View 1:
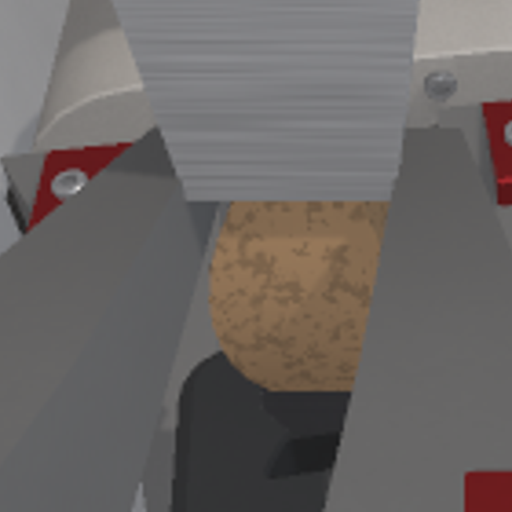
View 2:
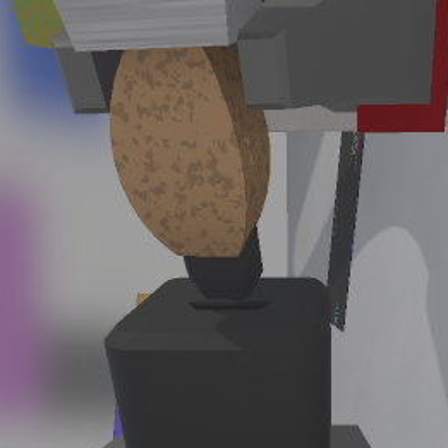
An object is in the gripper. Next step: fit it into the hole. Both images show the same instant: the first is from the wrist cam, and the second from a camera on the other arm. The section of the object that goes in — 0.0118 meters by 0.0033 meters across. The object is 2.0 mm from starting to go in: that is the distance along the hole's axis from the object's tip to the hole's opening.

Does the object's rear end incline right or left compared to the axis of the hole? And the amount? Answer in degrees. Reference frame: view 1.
5° right
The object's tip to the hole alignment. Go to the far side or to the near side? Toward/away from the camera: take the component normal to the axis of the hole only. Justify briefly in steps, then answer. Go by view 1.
View 1: tip at [329, 422], hole at [331, 447]
View 2: tip at [225, 296], hole at [229, 305]
Let g be the gap along the axis, d the offset away from view 1's camera, and s the offset to the right in view 1
s ≈ 0.3 mm
In view 1 it looks 2.4 mm out along the axis: 0.49 g + 0.87 d = 2.4
In view 2 it looks 1.4 mm out along the axis: 0.96 g - 0.28 d + 0.01 s = 1.4
Solving: g = 1.9 mm, d = 1.7 mm
=> Near side
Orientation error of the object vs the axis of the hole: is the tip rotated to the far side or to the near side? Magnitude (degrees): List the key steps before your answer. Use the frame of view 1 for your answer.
Tip at [329, 422]
30 mm back along its center line: [305, 170]
If it were straight, that would be at [287, 229]
The difference has a component of 59.5 px to the far side
At about 9.11 px/mm, that's 59.5 / 9.11 = 6.5 mm
Its rear end leans asin(6.5 / 30) = 13° that way, so its tip points to the near side
=> 13° to the near side
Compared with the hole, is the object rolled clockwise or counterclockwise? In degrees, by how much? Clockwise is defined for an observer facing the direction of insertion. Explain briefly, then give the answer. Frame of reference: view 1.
Across its tip, its midline runs from [290, 422] to [367, 422]
Matched to the hole, that would run from [289, 426] to [367, 418]
So it's rolled about 8° clockwise
=> 8° clockwise
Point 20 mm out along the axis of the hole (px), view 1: [306, 331]
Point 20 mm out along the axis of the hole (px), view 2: [216, 163]
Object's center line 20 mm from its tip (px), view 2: [197, 153]
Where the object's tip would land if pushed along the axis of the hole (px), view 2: [227, 308]
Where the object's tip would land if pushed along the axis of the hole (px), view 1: [331, 432]
